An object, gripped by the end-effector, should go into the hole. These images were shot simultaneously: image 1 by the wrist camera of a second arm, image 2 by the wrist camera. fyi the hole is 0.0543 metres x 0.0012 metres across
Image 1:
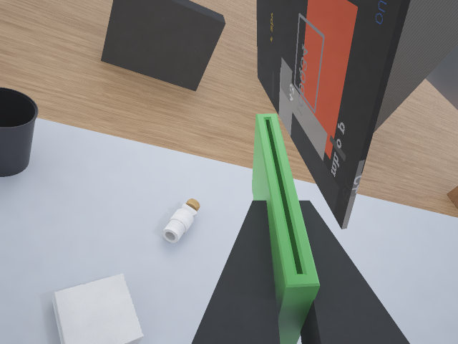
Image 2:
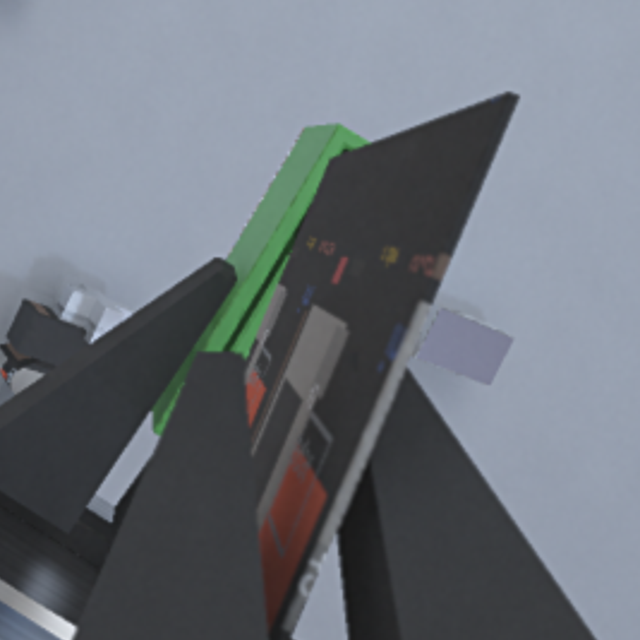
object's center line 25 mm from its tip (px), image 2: [279, 345]
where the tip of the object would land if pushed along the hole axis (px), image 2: [250, 308]
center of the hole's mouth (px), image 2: [262, 290]
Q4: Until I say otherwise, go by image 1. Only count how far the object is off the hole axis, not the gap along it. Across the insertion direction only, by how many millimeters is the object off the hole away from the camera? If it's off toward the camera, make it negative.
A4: -3.6 mm
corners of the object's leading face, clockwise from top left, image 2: [326, 166], [331, 169], [200, 484], [194, 481]
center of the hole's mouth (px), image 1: [280, 178]
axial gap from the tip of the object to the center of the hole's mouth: 18.2 mm
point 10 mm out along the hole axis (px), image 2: [270, 299]
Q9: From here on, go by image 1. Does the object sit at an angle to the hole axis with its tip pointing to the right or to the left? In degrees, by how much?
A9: 4° right
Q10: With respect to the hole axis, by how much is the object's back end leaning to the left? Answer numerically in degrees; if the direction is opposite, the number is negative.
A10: 4
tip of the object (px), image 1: [289, 132]
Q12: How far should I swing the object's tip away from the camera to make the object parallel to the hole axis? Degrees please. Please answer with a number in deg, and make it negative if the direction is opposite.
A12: 1
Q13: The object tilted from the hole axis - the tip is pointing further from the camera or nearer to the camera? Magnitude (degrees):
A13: 1° nearer
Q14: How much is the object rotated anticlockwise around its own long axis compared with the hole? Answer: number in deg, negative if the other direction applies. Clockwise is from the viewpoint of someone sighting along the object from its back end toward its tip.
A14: 8
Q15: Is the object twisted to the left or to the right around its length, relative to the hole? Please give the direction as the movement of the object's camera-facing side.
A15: right
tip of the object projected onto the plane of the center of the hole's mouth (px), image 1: [281, 188]
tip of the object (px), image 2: [262, 326]
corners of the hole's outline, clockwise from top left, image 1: [265, 120], [269, 120], [302, 267], [296, 267]
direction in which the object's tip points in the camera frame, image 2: [0.03, -0.04, 1.00]
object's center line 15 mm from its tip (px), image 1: [294, 68]
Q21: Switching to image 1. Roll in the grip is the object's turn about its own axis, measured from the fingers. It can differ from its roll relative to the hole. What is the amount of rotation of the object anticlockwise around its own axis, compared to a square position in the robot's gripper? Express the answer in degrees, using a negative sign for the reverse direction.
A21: -22
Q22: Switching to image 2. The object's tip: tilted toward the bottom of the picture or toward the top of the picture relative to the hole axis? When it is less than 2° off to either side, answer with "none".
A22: down
